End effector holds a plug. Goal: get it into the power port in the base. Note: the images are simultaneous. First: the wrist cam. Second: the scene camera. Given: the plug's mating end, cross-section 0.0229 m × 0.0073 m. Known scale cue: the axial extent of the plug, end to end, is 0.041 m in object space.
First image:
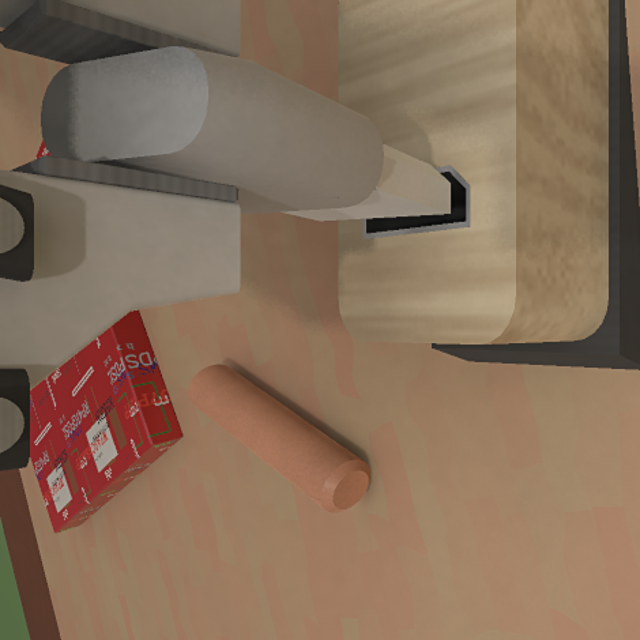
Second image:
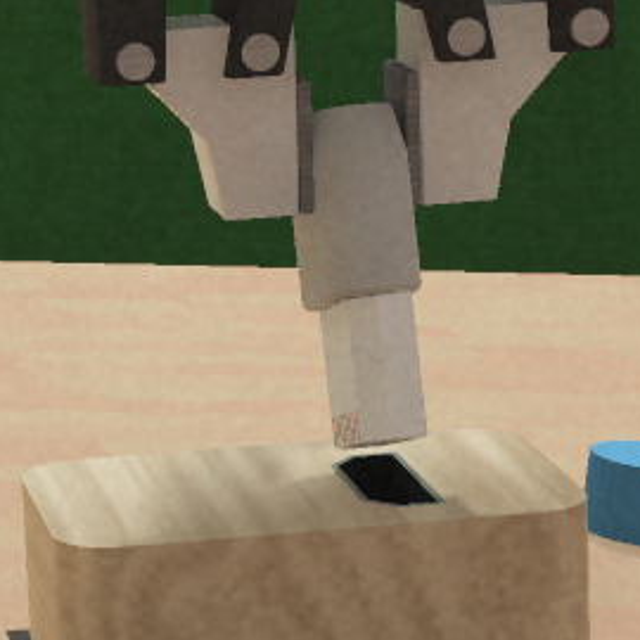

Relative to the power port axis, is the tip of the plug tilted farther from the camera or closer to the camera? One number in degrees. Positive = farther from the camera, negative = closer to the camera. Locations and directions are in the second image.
-16
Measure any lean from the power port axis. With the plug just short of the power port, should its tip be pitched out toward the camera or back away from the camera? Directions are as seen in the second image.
Back away from the camera
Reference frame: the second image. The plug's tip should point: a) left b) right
a
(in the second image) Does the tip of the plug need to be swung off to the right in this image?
No.
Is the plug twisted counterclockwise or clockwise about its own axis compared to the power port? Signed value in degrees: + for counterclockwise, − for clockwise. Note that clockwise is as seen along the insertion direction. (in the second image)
0
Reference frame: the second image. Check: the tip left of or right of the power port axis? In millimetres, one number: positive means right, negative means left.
-0.6
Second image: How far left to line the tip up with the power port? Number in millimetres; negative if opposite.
-0.6
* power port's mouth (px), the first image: (413, 203)
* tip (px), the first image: (384, 193)
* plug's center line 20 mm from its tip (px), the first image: (285, 161)
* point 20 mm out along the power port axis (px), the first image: (292, 181)
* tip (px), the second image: (377, 444)
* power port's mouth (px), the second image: (383, 480)
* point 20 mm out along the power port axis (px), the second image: (379, 322)
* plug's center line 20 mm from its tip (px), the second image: (359, 282)
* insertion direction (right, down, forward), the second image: [0.07, 0.97, 0.22]
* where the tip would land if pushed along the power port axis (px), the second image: (378, 482)
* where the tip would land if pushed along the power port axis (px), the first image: (409, 198)
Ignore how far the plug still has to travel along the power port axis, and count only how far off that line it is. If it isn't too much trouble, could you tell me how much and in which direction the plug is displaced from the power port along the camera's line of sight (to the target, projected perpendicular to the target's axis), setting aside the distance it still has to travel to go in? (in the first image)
0.9 mm away from the camera
